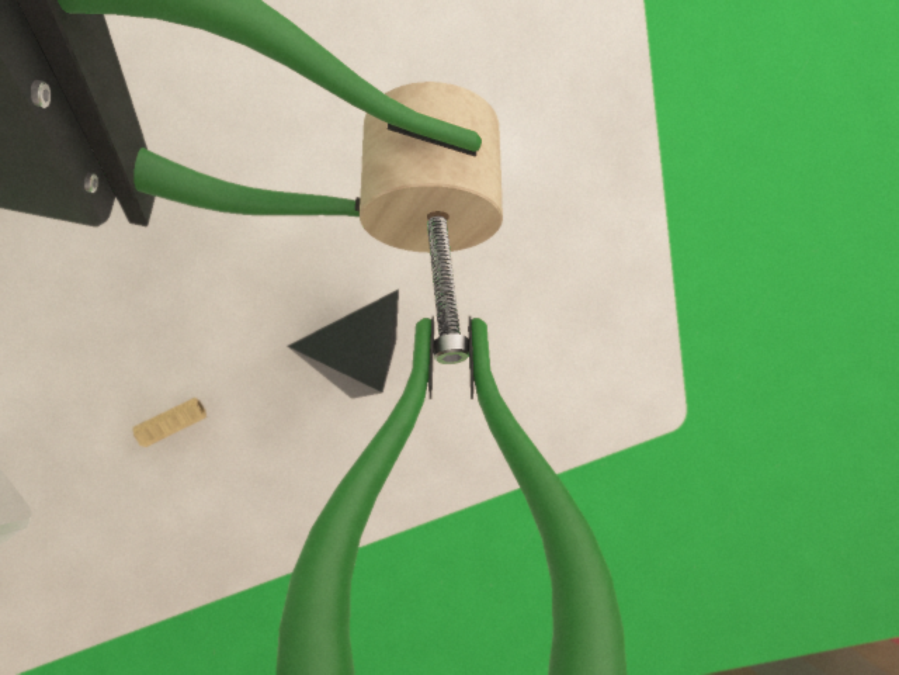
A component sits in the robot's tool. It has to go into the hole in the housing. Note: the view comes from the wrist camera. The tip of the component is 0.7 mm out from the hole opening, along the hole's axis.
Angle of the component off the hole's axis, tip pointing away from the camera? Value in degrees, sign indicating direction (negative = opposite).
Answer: 11
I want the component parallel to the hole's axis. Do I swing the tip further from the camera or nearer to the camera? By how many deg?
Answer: 11° nearer
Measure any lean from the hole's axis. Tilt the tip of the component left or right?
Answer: Right
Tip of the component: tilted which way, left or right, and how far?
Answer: 5° to the left
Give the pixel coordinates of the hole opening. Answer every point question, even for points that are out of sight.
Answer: (438, 216)
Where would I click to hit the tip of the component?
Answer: (436, 221)
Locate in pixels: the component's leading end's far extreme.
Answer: (436, 228)
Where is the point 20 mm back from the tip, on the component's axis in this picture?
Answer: (443, 280)
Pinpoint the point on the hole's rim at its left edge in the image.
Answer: (426, 216)
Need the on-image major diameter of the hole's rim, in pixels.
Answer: 23
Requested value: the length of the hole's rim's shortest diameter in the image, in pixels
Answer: 11
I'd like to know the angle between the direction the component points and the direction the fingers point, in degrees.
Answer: 23
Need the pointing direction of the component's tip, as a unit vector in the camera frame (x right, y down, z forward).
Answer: [-0.10, -0.90, 0.42]
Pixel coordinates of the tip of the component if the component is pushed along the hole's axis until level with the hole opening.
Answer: (436, 219)
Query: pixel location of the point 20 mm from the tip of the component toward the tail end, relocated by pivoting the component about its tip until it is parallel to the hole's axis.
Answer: (436, 286)
